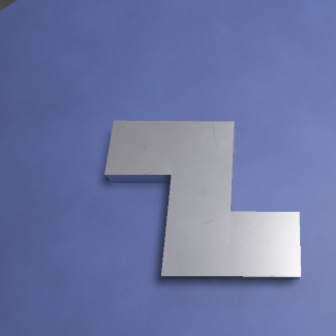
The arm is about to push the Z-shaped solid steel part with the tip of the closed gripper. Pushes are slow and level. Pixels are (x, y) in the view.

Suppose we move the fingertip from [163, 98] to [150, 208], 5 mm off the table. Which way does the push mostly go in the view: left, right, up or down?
down

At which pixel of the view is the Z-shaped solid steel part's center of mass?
[202, 196]

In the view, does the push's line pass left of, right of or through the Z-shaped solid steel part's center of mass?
Left of it

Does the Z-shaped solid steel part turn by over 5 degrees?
Yes.
